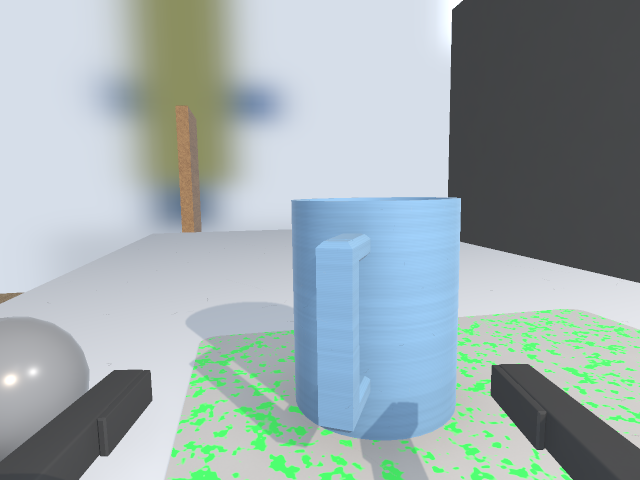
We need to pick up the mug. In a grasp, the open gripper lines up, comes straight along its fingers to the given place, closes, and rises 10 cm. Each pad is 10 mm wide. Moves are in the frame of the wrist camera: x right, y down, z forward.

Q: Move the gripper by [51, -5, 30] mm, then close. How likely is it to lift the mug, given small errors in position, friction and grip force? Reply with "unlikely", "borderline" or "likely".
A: borderline
